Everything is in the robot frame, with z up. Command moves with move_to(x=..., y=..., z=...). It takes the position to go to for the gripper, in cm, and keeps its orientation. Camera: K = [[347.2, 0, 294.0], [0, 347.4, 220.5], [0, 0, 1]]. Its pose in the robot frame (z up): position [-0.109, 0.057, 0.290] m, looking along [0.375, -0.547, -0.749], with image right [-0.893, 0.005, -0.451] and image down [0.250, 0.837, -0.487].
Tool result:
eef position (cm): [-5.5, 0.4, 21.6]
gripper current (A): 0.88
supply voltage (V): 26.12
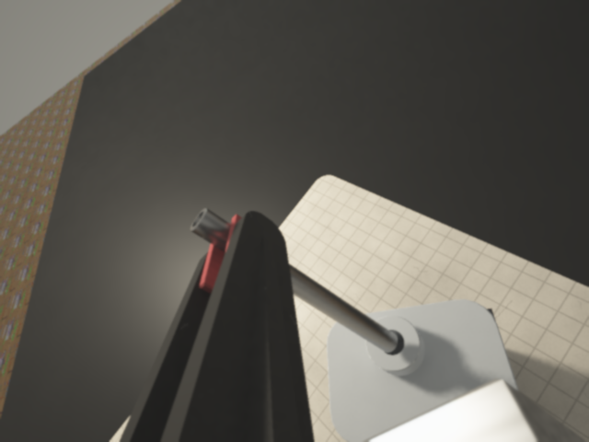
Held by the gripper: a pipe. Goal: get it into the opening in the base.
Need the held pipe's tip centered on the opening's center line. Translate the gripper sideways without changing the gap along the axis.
move_to(x=-5.5, y=0.3, z=21.6)

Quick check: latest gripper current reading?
0.88 A
